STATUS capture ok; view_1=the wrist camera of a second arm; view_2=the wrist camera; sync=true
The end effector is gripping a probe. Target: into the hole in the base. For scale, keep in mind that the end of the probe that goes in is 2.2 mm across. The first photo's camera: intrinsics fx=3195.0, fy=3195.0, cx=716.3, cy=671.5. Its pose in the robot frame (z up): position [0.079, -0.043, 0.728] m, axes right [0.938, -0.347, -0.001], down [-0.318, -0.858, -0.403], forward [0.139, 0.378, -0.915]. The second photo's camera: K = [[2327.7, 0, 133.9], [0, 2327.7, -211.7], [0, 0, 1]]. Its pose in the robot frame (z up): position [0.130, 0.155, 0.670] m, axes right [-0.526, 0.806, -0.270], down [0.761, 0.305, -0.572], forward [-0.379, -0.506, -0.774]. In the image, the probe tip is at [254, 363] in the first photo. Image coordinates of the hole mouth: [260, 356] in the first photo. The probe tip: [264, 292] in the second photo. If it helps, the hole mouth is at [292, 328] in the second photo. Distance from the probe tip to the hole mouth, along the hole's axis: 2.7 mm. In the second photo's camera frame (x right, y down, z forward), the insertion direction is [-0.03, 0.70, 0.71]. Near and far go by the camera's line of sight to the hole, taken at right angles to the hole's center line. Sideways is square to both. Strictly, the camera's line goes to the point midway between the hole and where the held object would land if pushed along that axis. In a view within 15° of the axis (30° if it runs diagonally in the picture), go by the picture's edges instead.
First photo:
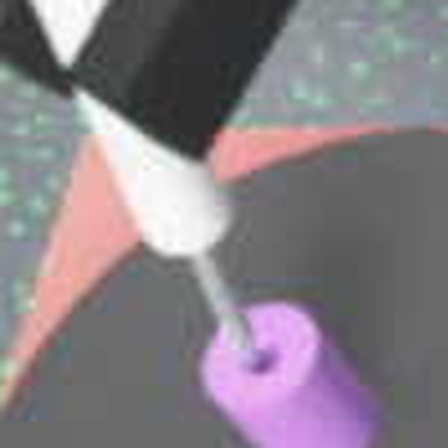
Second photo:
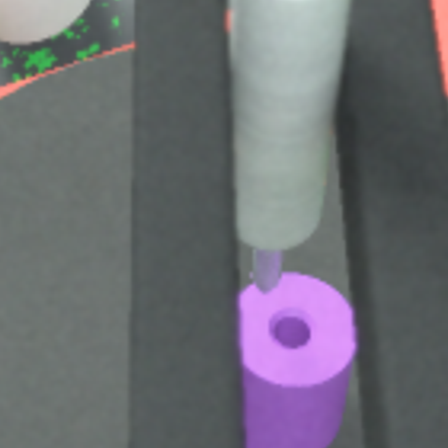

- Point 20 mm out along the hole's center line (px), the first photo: [141, 215]
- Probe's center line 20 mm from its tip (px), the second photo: [274, 184]
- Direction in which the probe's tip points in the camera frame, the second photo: [0.01, 0.55, 0.83]
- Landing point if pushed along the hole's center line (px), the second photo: [262, 311]
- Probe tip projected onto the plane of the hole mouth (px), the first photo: [269, 381]
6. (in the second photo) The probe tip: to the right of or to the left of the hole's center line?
Left
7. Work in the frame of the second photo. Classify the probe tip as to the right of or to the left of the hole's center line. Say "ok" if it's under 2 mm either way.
Left
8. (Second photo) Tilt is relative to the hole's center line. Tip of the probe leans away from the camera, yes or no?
Yes
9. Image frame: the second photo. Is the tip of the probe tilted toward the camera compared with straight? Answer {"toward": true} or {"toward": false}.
{"toward": false}
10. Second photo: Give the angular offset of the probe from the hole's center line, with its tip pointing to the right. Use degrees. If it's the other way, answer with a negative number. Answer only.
1
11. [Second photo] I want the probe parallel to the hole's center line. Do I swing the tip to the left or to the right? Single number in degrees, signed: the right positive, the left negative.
-1
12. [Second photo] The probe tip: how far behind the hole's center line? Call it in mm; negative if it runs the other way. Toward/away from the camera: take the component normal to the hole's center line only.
1.1
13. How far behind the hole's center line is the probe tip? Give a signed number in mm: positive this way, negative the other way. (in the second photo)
1.1
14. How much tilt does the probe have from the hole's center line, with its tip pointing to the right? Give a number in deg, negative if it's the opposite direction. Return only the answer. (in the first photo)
-11
